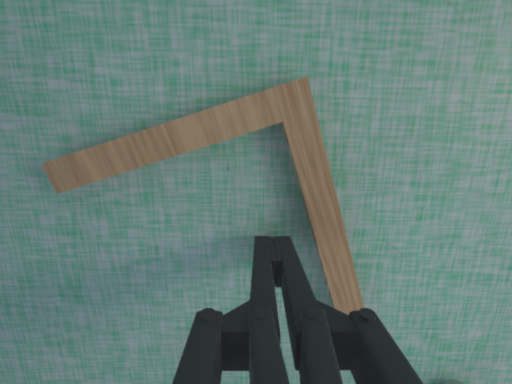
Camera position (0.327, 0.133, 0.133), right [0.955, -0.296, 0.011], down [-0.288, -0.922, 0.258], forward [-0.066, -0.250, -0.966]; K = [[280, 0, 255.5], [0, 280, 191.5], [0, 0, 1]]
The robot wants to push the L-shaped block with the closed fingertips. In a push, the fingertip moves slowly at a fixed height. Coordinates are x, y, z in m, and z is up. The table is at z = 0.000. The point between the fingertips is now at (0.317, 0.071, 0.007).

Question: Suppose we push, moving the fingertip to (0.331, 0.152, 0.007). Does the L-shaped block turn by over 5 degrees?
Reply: No.
